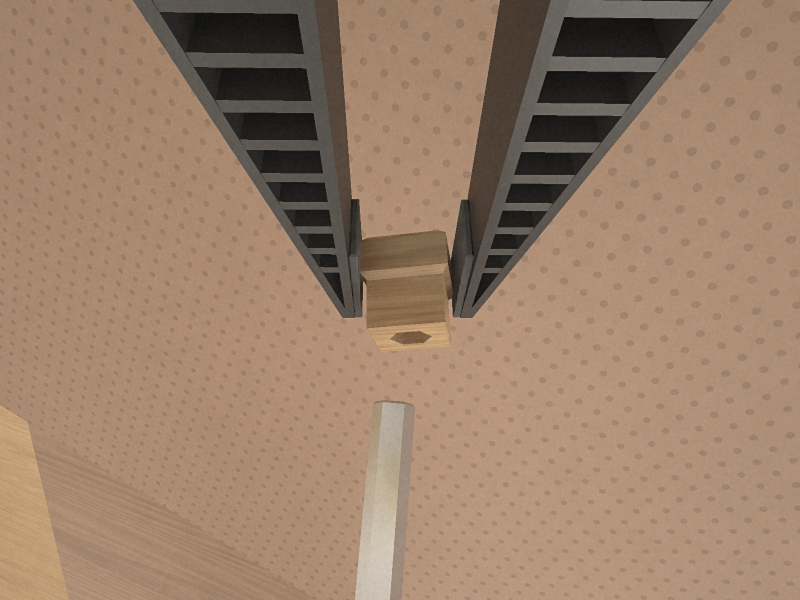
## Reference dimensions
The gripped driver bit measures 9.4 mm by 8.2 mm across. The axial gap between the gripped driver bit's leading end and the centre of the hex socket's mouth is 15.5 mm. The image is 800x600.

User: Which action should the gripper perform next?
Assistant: Swing the gripped driver bit's rear end 6° right and 6° to the near side, pivoting on its leading end. Roll it 9° counterclockwise, as seen from its rear end. Move the gripped driver bit 0.4 cm right and 0.1 cm to the far side. Then push it straight in.
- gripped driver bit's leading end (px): (394,402)
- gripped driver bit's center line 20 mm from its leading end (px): (386,497)
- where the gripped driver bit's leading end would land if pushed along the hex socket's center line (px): (392,337)
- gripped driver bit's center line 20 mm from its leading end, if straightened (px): (396,497)
